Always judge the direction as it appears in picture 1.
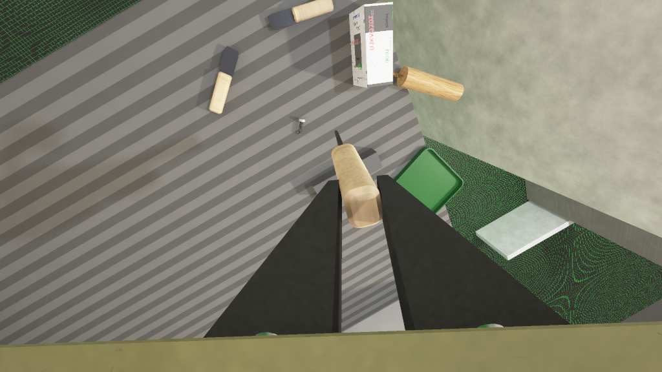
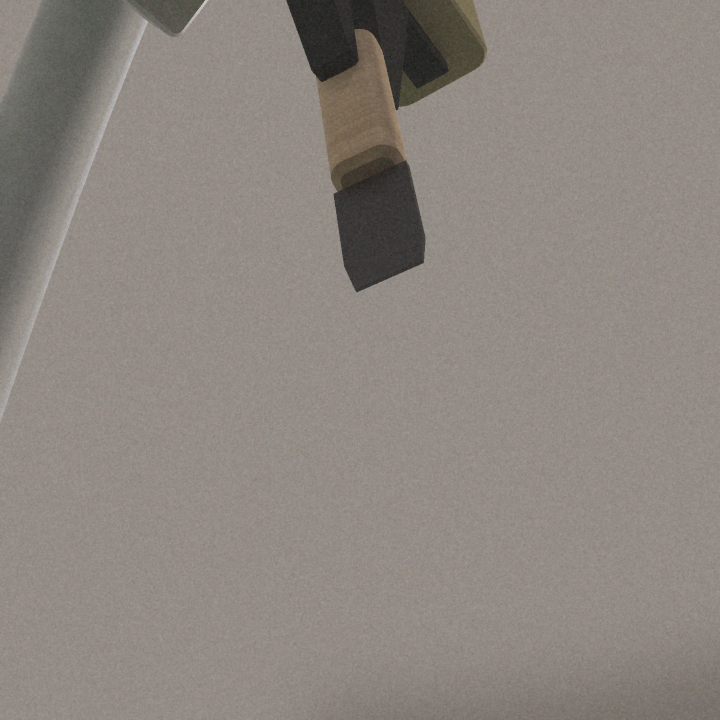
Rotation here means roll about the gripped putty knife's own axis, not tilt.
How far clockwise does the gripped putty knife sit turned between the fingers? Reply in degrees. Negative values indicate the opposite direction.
-6

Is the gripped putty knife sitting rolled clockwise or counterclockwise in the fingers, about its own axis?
counterclockwise
